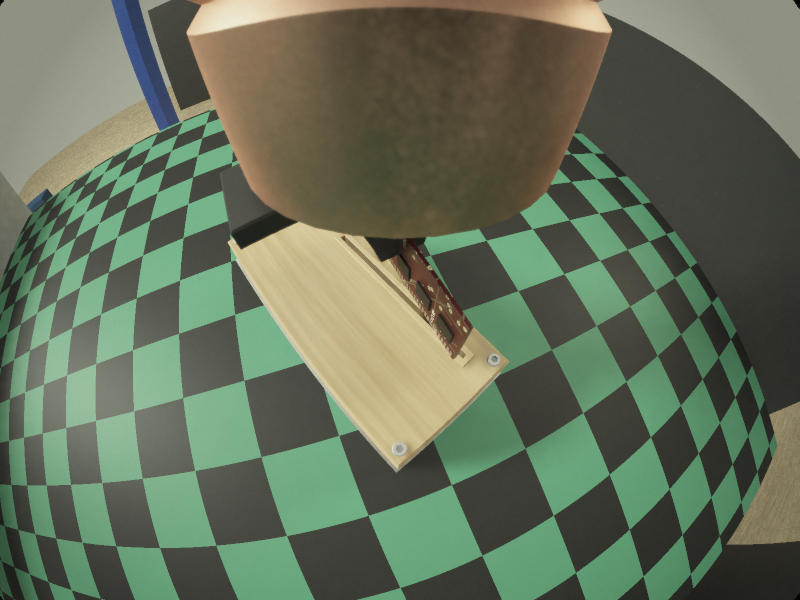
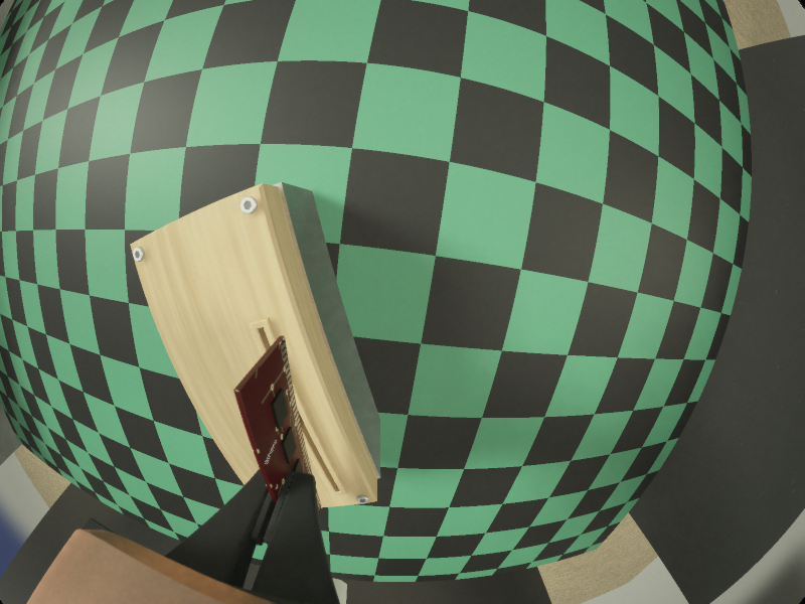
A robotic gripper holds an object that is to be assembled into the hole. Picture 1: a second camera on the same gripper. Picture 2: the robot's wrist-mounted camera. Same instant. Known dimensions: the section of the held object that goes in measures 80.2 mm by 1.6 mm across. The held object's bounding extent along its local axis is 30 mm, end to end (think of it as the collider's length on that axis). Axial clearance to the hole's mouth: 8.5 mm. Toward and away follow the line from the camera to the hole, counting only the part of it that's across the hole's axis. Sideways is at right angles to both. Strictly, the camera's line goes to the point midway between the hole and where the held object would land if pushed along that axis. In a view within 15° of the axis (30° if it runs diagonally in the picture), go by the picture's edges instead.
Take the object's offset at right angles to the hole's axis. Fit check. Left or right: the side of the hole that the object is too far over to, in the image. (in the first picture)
Right
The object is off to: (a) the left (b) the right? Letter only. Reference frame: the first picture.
b
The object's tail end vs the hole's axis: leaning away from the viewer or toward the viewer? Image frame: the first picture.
toward
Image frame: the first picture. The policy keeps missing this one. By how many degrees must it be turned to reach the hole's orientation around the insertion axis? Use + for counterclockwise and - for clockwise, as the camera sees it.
13.1°
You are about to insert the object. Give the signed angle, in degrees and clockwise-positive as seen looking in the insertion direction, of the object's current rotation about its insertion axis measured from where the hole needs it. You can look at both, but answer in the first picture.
+13.1°
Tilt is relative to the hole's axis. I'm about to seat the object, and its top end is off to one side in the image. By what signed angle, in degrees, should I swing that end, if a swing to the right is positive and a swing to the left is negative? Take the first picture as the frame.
2.4°
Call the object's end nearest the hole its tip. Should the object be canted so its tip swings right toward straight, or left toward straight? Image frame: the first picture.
Left
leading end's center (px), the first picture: (401, 276)
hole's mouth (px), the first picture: (397, 289)
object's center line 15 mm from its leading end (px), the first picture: (401, 255)
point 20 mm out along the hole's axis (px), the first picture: (399, 262)
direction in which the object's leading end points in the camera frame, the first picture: [0.01, 0.45, 0.89]
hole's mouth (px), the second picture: (302, 425)
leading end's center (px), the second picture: (302, 439)
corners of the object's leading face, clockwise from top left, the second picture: (280, 341), (285, 341), (320, 502), (317, 502)
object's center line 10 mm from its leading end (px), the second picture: (294, 458)
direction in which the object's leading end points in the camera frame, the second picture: [0.00, -0.30, 0.95]
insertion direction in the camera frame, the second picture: [-0.06, -0.28, 0.96]
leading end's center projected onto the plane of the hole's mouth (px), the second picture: (306, 424)
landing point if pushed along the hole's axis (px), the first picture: (400, 287)
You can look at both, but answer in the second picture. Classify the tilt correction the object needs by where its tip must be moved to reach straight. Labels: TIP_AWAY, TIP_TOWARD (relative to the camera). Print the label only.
TIP_AWAY
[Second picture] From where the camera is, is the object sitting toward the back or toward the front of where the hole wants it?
front
